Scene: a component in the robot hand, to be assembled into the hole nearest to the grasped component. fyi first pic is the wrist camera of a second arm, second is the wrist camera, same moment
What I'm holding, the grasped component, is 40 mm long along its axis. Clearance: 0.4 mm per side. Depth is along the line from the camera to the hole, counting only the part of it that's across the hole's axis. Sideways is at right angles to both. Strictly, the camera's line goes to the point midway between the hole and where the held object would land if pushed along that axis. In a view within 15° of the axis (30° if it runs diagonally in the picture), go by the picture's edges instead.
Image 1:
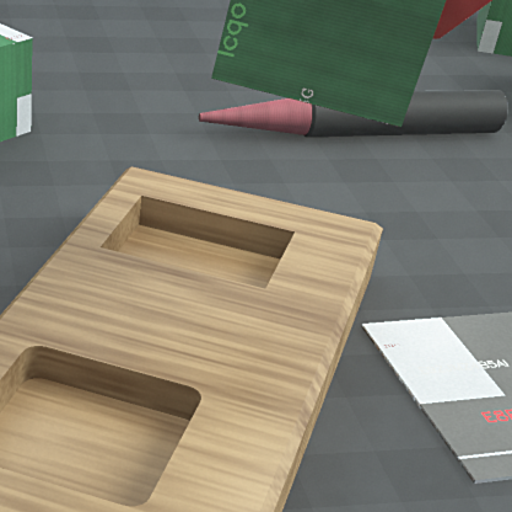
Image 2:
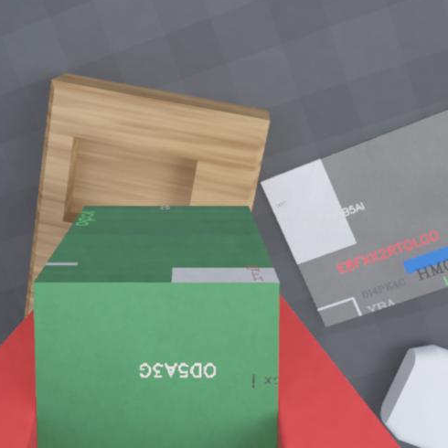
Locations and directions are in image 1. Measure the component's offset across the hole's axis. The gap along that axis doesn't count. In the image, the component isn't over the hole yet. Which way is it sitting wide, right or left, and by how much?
Right, 17.0 mm
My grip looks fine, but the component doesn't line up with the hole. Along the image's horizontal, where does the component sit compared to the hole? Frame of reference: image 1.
To the right of it.
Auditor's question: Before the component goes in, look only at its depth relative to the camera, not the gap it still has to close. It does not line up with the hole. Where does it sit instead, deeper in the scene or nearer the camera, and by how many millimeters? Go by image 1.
Nearer the camera, 2.2 mm
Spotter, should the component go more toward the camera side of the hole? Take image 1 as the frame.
No
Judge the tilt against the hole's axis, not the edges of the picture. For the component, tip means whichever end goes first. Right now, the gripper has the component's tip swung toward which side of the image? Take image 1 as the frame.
Left
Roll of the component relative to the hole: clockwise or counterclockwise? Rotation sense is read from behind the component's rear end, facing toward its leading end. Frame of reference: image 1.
Counterclockwise
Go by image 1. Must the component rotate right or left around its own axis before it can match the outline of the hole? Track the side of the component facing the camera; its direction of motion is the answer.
Left
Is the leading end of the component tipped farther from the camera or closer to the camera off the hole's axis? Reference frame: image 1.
Closer
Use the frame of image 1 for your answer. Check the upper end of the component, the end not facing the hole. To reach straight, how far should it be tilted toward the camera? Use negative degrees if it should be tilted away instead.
6°
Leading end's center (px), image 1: (307, 84)
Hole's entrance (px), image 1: (199, 239)
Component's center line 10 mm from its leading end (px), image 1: (323, 32)
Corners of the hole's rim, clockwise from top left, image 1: (141, 195), (295, 231), (265, 288), (99, 247)
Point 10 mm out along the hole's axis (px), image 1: (205, 198)
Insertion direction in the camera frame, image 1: [-0.07, 0.75, 0.66]
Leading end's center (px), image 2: (166, 263)
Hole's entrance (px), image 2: (128, 191)
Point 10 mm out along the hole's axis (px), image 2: (120, 204)
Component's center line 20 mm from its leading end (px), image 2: (162, 305)
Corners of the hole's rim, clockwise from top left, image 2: (73, 136), (197, 160), (182, 246), (62, 221)
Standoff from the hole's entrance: 37.9 mm
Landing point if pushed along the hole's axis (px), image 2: (185, 199)
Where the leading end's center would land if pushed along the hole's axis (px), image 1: (275, 255)
